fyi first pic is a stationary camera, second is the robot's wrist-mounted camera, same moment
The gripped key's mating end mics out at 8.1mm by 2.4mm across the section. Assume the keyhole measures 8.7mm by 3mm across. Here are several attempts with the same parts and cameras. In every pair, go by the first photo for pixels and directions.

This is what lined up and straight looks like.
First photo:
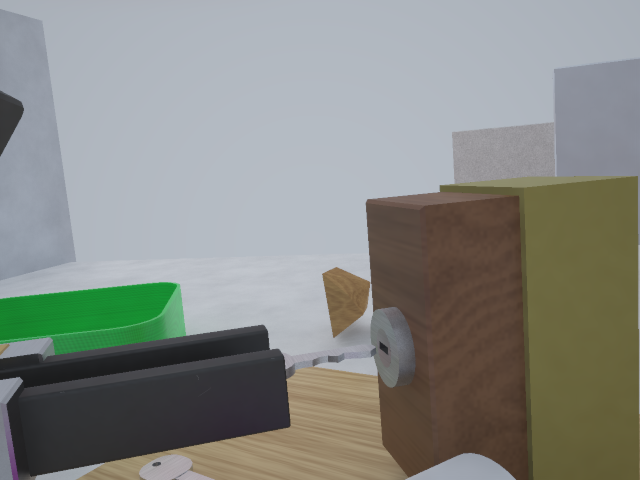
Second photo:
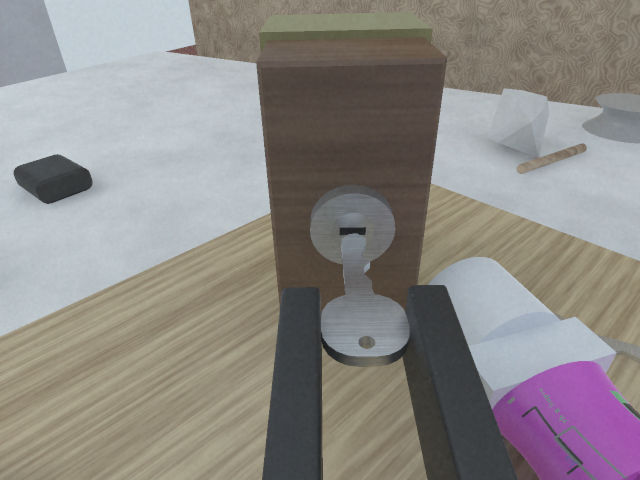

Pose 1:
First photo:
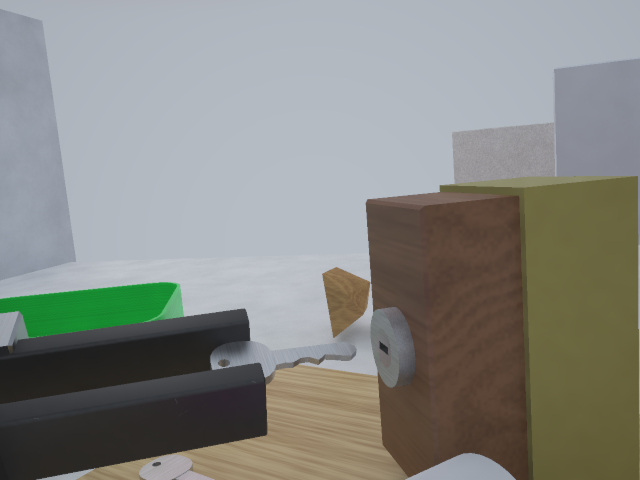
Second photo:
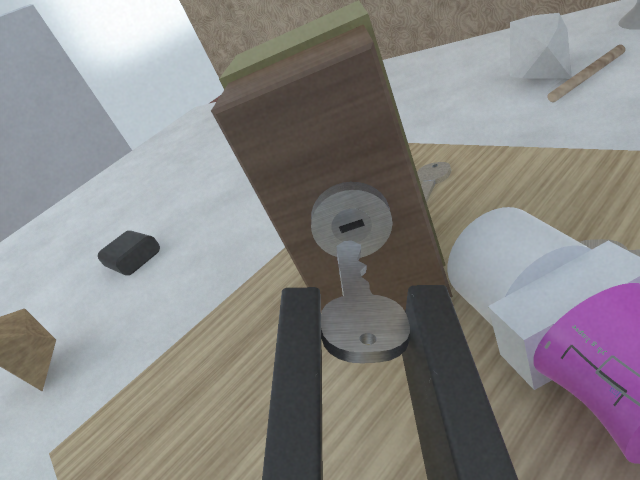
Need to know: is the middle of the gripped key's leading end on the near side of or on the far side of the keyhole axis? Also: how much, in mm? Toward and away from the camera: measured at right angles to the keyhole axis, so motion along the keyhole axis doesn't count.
1.6 mm to the far side

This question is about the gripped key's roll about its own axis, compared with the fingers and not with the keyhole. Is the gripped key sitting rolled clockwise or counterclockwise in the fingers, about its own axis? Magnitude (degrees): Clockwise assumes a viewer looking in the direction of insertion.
0 degrees

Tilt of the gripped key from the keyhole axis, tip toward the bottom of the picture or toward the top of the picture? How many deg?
2 degrees down

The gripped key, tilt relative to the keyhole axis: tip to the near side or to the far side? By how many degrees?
5 degrees to the far side

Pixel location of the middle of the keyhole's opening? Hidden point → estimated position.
(383, 348)

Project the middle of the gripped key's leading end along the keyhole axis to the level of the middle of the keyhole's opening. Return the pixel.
(381, 345)

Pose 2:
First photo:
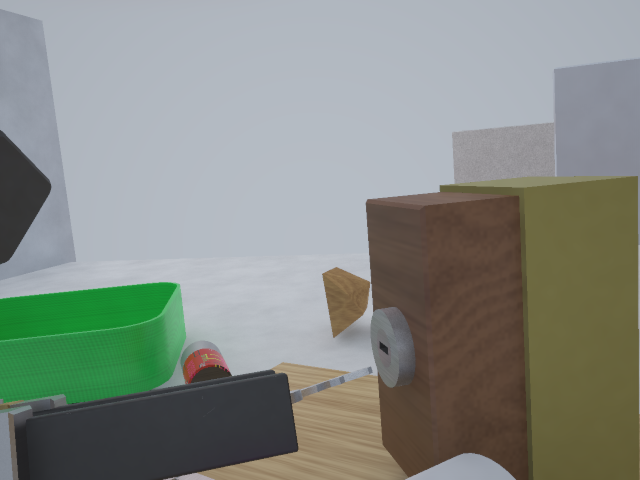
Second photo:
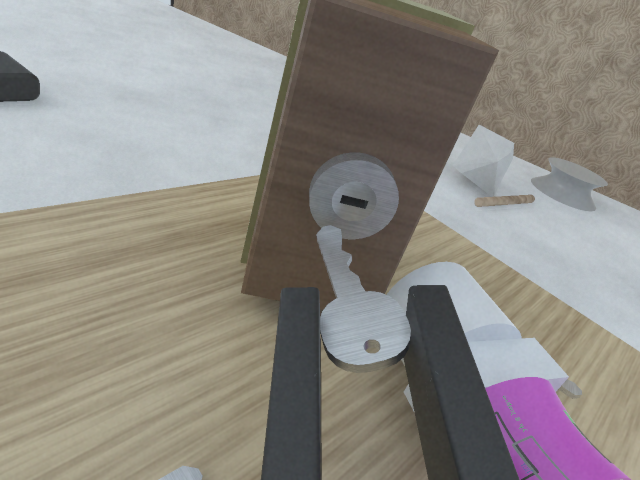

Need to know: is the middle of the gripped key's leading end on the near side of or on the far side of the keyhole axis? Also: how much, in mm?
9.2 mm to the far side

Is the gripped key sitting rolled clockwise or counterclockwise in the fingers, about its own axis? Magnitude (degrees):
4 degrees counterclockwise

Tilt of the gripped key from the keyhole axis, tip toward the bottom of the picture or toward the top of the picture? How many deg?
8 degrees up

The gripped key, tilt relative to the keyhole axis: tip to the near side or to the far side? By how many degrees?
11 degrees to the far side

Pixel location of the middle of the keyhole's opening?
(383, 348)

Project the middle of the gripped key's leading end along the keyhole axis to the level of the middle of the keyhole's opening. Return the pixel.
(379, 368)

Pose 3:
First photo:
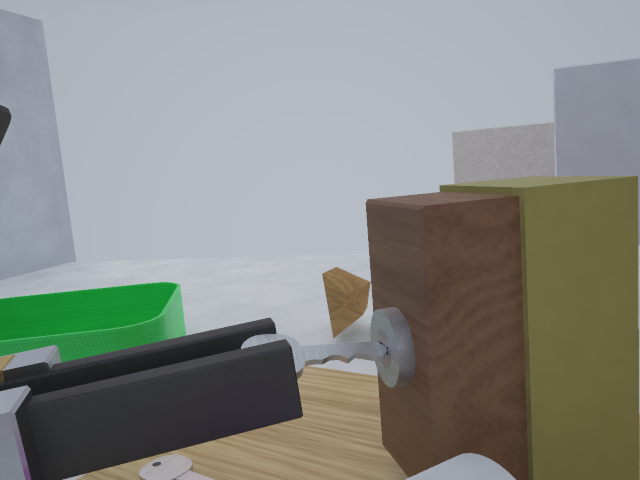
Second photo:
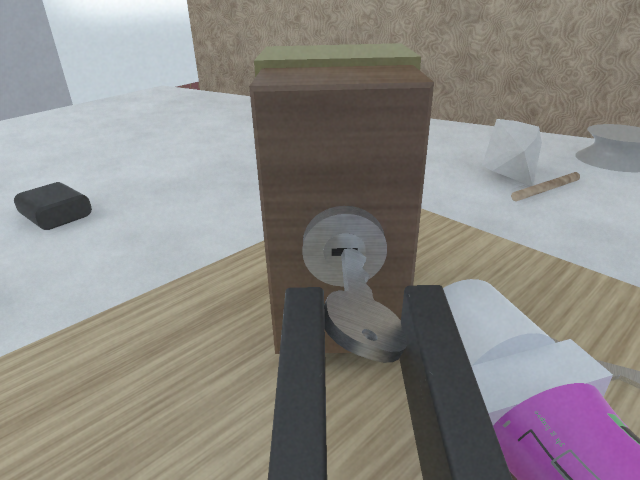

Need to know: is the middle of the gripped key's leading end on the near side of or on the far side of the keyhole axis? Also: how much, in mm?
2.7 mm to the near side

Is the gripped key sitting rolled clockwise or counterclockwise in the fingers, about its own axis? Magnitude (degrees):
24 degrees clockwise

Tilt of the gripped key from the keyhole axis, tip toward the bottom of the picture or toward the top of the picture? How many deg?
5 degrees down

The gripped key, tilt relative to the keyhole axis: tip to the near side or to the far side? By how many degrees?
2 degrees to the far side

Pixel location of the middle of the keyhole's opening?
(383, 348)

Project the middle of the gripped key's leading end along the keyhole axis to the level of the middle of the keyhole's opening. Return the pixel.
(386, 350)

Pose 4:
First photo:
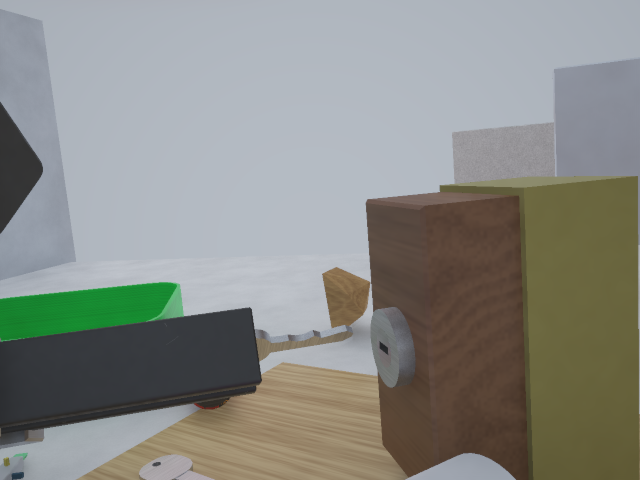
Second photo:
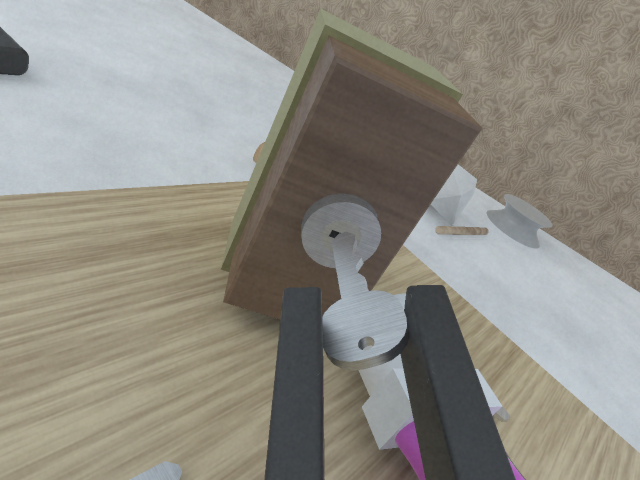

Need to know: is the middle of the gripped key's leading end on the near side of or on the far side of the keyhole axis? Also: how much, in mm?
1.2 mm to the far side

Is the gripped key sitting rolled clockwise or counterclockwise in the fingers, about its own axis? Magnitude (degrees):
16 degrees counterclockwise

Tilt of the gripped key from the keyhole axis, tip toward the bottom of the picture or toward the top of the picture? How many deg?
0 degrees

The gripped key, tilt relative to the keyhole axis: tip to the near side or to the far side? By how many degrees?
2 degrees to the far side

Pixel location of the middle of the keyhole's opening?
(383, 348)

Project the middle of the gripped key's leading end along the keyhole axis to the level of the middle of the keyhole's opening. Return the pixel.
(379, 327)
